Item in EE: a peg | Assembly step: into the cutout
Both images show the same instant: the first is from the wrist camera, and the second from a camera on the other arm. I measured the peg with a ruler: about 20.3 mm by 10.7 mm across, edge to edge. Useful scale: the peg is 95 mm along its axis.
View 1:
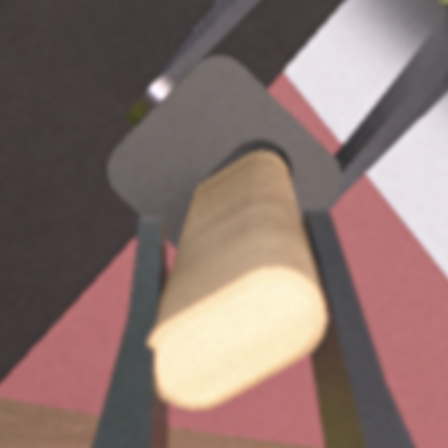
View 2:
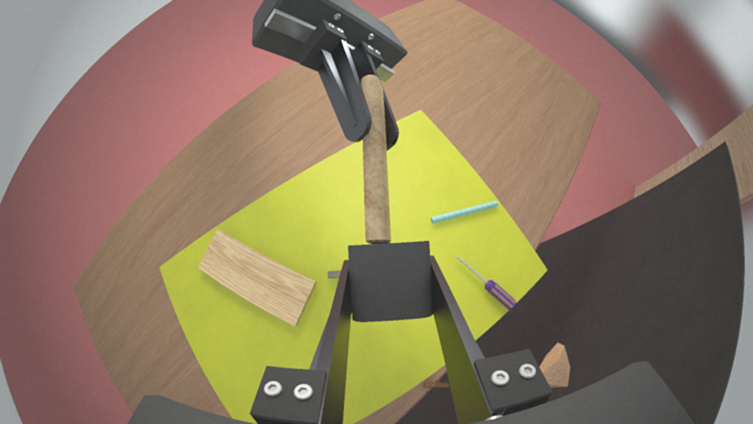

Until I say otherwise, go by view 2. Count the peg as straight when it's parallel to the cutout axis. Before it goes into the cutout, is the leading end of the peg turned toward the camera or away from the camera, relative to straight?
toward
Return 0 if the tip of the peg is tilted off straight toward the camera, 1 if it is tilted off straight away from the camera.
0
